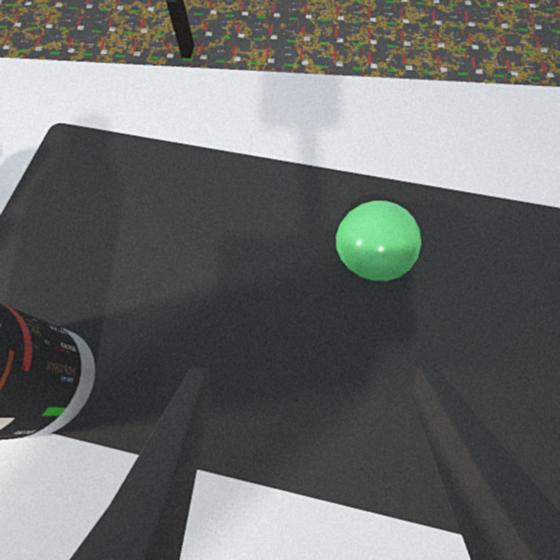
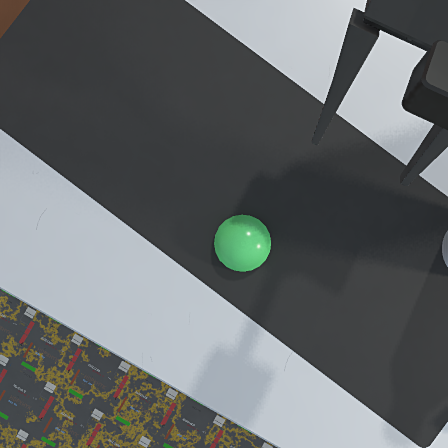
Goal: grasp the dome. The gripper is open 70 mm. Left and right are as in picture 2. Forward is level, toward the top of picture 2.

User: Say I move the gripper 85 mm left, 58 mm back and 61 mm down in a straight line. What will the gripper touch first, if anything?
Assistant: Nothing
